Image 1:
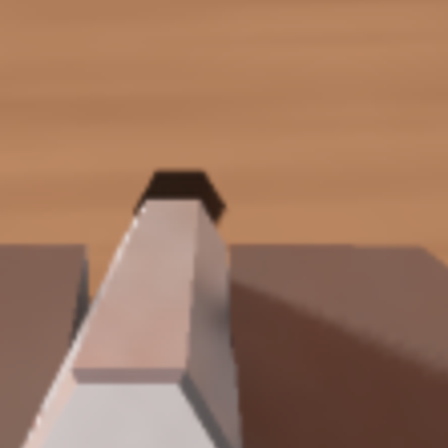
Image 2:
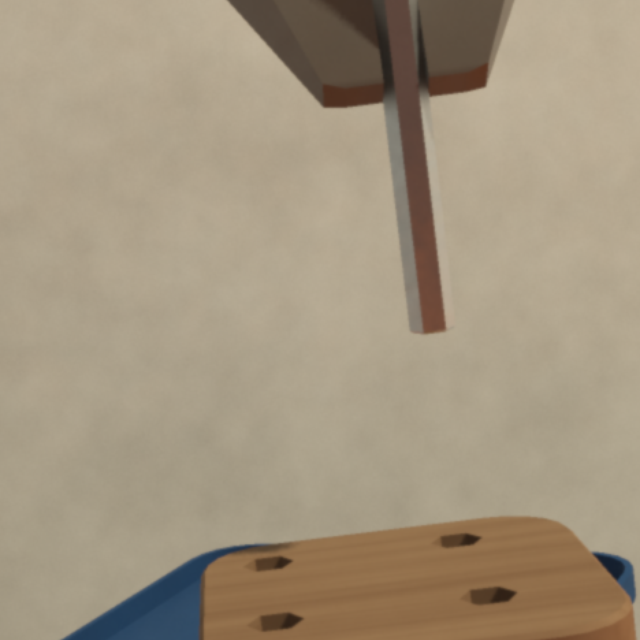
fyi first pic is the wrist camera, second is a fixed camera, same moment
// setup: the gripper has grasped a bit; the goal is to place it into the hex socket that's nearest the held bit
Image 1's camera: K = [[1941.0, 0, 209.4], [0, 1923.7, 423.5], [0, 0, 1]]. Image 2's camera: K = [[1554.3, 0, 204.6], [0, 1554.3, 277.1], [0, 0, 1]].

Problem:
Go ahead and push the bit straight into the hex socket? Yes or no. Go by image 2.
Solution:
Yes. It's lined up and straight, so push it straight in.
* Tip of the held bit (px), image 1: (173, 244)
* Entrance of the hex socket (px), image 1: (180, 211)
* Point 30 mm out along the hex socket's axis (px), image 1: (172, 254)
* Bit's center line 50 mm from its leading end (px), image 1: (141, 403)
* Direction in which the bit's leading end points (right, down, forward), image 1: [0.00, -0.19, 0.98]
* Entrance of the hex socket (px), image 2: (456, 540)
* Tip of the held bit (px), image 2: (432, 330)
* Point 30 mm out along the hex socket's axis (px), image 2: (429, 305)
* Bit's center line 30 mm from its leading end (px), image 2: (405, 89)
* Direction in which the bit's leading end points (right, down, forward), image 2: [0.13, 0.99, 0.10]
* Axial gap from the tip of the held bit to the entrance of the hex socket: 26.9 mm
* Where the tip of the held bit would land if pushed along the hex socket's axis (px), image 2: (457, 541)
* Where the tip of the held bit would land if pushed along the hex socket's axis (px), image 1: (180, 207)
